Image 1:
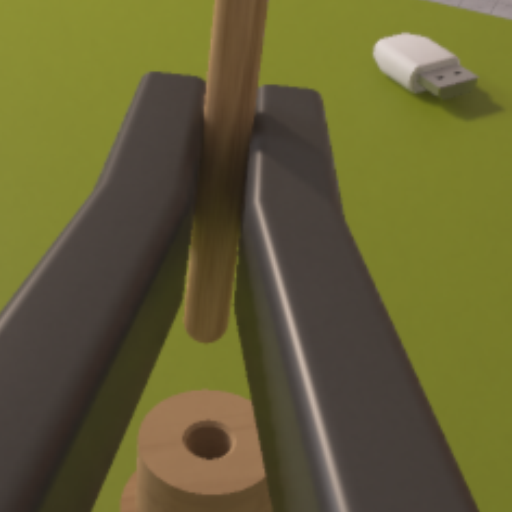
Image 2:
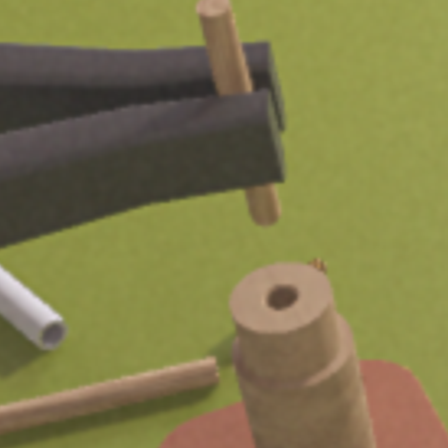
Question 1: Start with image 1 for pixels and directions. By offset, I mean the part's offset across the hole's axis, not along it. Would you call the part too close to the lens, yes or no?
No
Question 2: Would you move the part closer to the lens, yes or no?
Yes
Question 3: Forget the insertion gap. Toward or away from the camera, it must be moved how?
Toward the camera
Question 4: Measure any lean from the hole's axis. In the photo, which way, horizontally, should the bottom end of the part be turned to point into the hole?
Right
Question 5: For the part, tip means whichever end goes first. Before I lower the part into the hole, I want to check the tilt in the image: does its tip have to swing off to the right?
Yes
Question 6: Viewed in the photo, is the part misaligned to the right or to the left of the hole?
Left
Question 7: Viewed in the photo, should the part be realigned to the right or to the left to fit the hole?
Right
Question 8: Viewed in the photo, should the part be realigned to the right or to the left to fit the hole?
Right
